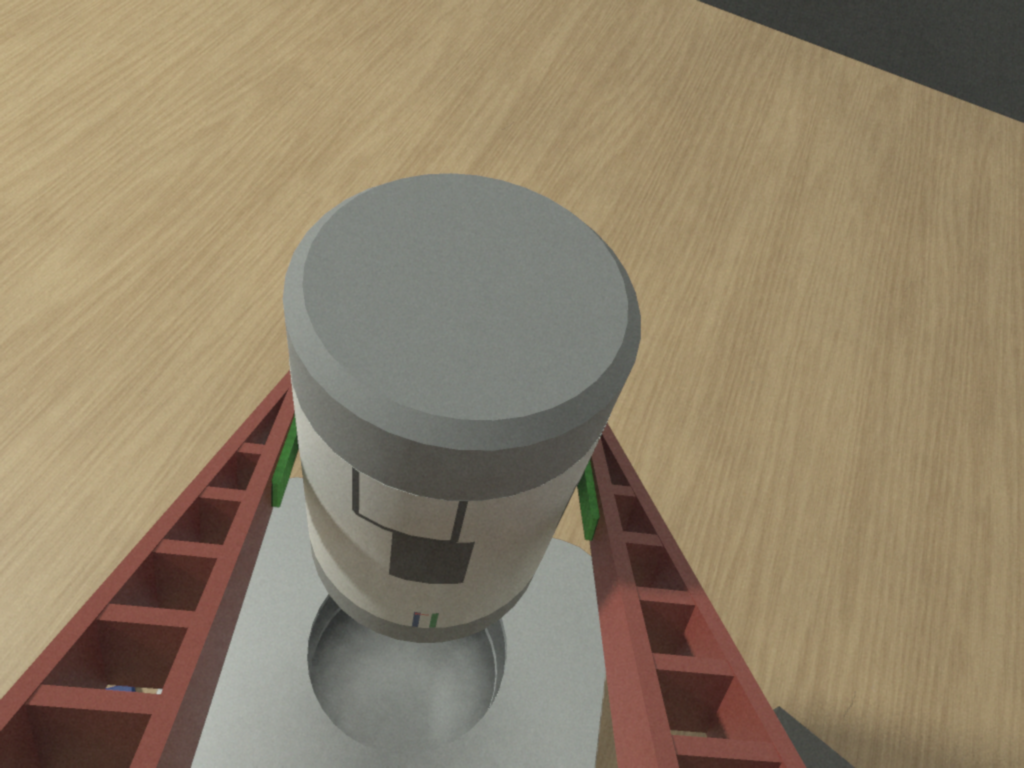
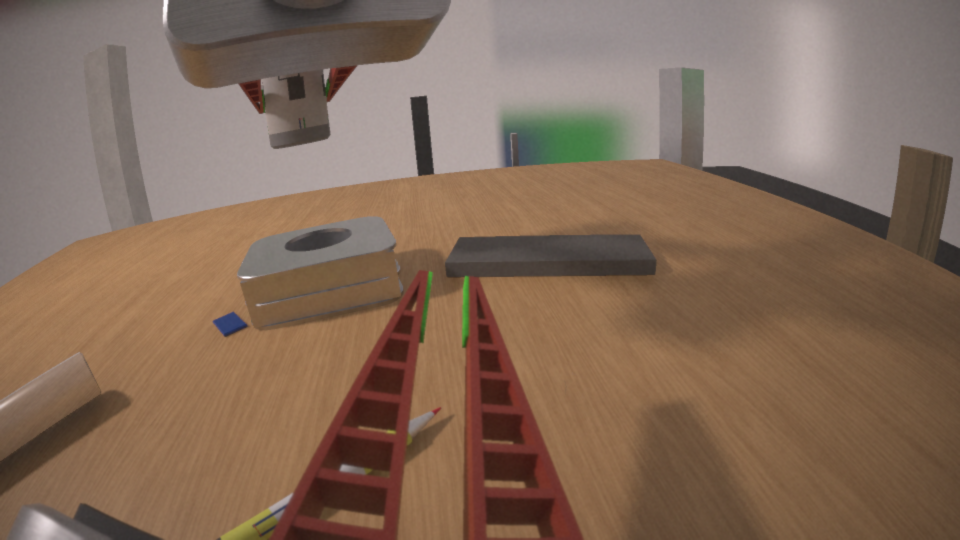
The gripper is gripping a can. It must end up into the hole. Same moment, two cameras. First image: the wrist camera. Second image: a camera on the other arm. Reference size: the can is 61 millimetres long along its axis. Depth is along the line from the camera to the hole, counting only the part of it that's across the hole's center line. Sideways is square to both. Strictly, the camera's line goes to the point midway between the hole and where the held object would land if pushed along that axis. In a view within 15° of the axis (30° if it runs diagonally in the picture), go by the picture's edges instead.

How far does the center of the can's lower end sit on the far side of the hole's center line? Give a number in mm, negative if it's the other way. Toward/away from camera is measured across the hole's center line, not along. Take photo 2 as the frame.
-0.1
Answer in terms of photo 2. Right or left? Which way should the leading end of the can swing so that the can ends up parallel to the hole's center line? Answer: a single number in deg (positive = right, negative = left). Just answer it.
0
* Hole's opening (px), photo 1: (409, 646)
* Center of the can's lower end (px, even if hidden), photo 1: (427, 532)
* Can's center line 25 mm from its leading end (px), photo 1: (440, 456)
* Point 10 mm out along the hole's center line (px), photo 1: (411, 632)
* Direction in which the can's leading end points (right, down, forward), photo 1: [-0.16, 0.57, 0.81]
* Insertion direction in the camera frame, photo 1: [-0.16, 0.57, 0.80]
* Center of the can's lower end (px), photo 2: (301, 143)
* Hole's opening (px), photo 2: (318, 238)
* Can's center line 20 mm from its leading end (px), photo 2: (296, 110)
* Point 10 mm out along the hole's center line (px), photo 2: (315, 223)
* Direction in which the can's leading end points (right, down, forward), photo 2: [0.07, 0.92, 0.39]
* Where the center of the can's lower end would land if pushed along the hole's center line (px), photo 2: (317, 239)
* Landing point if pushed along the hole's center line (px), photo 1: (407, 646)
